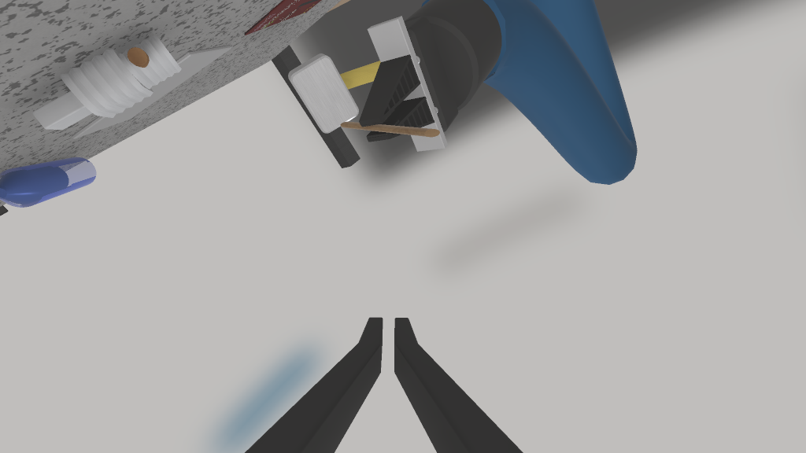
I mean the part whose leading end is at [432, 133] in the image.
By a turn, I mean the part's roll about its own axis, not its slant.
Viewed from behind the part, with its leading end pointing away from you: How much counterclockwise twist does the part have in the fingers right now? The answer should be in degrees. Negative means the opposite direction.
28.6
